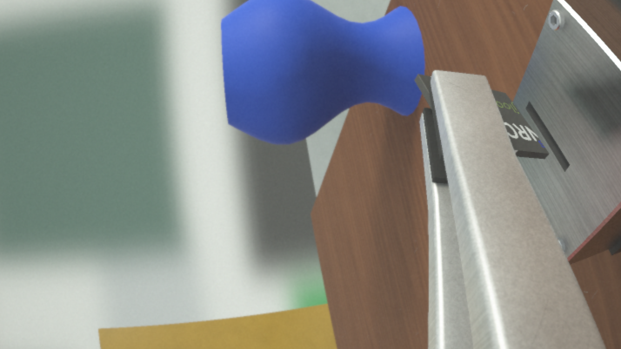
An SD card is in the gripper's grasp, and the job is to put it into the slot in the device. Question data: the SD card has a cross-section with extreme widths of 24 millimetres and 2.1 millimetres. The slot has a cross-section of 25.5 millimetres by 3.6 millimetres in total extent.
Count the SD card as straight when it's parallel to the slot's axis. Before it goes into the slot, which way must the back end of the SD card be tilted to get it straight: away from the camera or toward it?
The back end must be tilted 18° away from the camera.
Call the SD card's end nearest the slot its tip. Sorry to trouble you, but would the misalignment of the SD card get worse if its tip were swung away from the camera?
Yes
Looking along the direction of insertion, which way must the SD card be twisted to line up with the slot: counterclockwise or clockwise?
clockwise
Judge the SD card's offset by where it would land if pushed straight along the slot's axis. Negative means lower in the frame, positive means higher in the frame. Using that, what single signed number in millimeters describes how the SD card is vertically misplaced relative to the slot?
+4.2 mm
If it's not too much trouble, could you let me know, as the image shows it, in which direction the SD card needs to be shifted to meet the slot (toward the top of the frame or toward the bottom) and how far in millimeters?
Toward the bottom of the frame, 4.2 mm
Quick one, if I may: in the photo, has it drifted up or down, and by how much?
Up, 4.2 mm
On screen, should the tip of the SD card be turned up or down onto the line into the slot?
up
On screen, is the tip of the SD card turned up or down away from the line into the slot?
down
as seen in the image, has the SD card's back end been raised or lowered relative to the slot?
it's been raised.
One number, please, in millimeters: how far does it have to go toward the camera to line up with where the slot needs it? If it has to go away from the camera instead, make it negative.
-6.6 mm
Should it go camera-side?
No.
